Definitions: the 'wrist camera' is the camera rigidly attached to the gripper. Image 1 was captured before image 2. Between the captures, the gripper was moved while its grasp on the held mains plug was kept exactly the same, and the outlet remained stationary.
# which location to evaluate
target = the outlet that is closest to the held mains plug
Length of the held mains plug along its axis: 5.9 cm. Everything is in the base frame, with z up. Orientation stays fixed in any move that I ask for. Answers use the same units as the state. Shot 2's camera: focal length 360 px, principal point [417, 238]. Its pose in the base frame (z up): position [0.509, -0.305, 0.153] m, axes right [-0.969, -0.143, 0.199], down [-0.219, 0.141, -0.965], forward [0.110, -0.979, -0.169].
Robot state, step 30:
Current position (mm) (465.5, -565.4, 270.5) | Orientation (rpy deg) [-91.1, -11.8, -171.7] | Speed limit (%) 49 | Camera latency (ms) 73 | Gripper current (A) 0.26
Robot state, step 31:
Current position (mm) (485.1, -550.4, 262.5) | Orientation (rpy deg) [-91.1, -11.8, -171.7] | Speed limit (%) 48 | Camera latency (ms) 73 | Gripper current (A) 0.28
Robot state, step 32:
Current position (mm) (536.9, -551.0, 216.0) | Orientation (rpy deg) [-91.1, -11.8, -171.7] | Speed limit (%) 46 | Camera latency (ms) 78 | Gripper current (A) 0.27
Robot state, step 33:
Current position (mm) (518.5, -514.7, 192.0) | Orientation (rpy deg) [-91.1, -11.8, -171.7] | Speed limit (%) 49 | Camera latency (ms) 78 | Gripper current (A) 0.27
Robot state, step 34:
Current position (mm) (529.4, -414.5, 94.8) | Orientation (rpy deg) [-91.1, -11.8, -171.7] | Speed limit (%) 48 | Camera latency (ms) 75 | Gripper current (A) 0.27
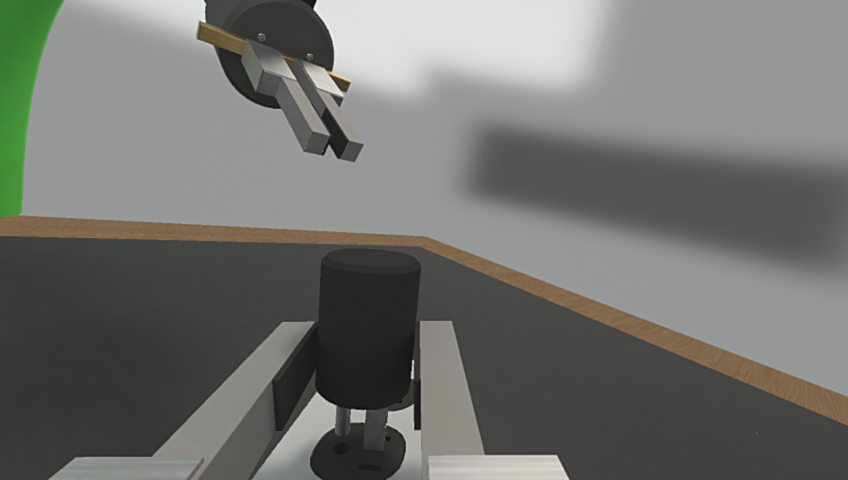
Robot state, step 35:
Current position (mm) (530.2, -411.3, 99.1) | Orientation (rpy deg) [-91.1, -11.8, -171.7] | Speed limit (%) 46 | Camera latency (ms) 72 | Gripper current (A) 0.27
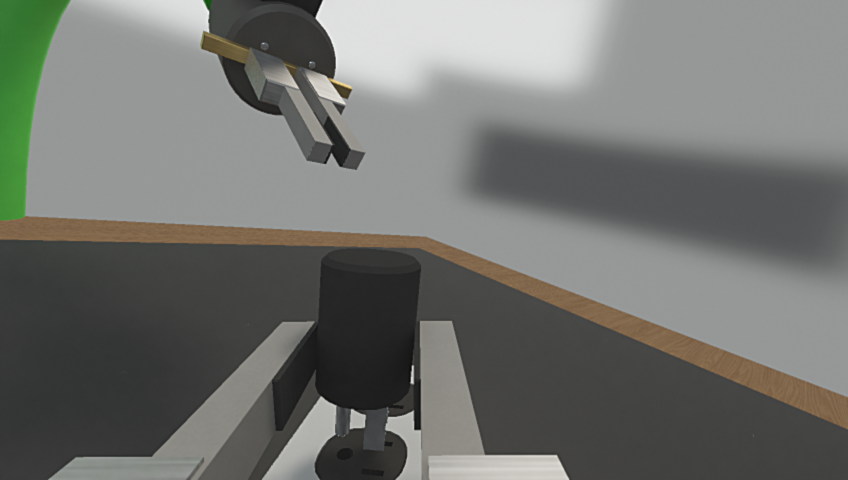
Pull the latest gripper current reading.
0.27 A
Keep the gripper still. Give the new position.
(530.2, -411.3, 99.1)
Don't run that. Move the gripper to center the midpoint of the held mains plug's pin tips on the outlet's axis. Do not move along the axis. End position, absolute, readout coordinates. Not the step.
(529.6, -410.8, 99.2)
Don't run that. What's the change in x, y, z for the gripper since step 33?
(11.7, 103.4, -92.9)
